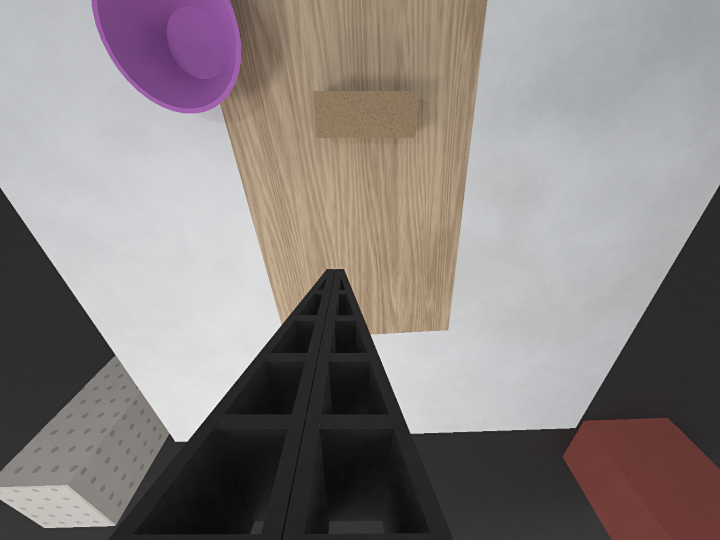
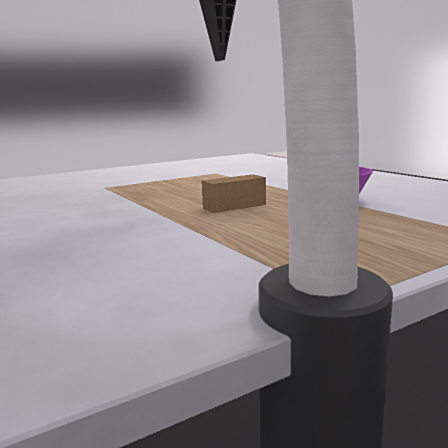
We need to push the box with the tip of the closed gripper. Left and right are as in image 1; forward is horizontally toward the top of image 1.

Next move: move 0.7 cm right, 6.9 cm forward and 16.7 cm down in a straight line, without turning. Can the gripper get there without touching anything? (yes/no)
no
